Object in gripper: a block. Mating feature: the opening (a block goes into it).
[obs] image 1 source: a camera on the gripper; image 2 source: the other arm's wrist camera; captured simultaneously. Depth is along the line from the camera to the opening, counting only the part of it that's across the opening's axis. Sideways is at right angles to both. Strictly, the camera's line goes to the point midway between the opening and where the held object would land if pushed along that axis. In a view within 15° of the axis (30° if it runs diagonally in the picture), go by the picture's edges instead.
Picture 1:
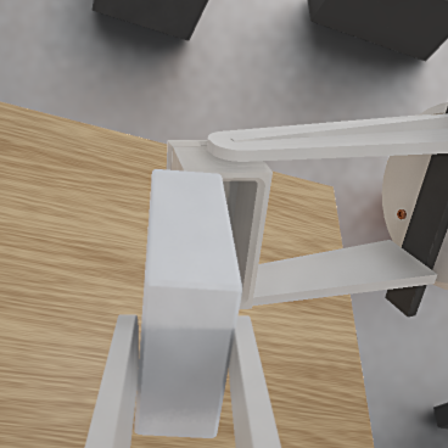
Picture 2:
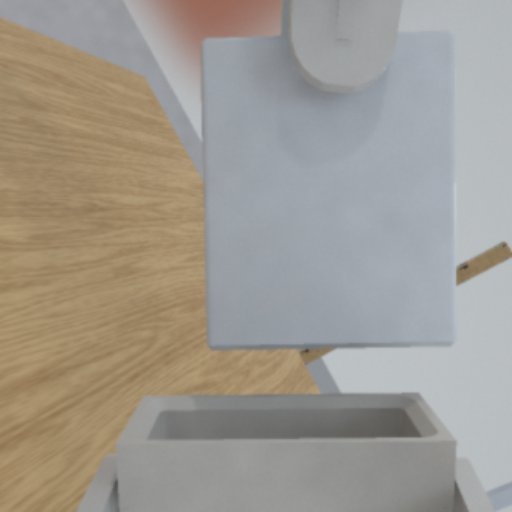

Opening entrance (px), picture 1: (221, 246)
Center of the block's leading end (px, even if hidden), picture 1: (180, 238)
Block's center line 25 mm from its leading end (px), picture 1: (181, 283)
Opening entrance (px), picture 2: (283, 415)
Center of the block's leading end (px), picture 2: (328, 346)
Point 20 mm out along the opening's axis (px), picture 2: (282, 308)
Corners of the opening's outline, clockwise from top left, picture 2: (159, 400), (403, 398), (428, 433), (142, 436)
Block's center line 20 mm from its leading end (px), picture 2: (326, 248)
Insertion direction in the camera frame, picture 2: [0.01, 0.98, 0.21]
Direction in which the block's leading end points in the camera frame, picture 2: [0.02, 1.00, 0.04]
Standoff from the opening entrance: 9.4 mm
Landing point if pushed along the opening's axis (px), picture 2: (327, 390)
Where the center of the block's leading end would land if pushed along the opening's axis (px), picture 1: (175, 224)

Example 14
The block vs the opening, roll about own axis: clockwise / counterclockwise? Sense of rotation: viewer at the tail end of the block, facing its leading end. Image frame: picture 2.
Clockwise

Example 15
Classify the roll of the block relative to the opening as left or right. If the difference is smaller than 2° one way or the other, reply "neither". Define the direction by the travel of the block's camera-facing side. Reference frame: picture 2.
neither

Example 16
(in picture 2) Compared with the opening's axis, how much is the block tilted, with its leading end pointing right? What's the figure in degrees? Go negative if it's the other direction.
1.0

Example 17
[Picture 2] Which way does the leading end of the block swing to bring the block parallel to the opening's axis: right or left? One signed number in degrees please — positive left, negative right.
1.0

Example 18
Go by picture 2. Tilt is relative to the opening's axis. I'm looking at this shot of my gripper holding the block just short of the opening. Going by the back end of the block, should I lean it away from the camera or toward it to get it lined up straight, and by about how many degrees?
Toward the camera, 9.7°

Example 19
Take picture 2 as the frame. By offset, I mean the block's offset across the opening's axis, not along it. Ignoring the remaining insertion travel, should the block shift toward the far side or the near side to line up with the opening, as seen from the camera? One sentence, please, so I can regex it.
It should shift toward the near side.

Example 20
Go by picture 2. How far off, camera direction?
17.6 mm too far from the camera.

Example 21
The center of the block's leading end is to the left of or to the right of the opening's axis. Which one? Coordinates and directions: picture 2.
Right

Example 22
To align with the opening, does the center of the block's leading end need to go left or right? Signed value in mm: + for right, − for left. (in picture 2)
-8.7

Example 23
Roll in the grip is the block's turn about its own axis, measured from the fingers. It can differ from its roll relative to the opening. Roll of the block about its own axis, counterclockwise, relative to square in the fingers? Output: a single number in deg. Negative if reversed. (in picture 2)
-4.9
